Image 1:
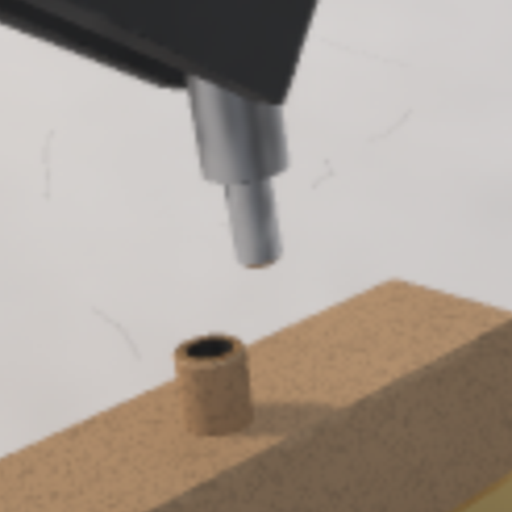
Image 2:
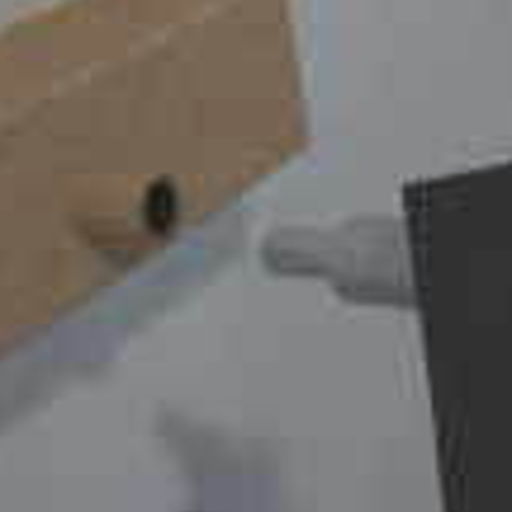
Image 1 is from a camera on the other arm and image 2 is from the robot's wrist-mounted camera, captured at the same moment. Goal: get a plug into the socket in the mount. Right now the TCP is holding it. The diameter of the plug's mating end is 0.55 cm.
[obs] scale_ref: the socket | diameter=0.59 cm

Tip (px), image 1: (260, 262)
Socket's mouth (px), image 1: (209, 348)
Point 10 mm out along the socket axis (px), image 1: (198, 269)
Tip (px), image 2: (271, 249)
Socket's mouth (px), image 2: (160, 208)
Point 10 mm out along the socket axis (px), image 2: (235, 215)
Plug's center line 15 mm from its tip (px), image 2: (387, 261)
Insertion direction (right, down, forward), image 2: [-0.80, 0.05, 0.59]
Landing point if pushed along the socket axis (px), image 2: (191, 241)
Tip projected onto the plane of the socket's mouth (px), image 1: (269, 348)
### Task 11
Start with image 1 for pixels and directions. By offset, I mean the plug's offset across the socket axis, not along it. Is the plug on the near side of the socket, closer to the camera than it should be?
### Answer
Yes
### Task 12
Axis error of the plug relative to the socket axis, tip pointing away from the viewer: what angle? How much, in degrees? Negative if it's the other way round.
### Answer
1
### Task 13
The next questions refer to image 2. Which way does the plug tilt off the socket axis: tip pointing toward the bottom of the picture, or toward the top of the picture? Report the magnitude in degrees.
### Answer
Up, 1°
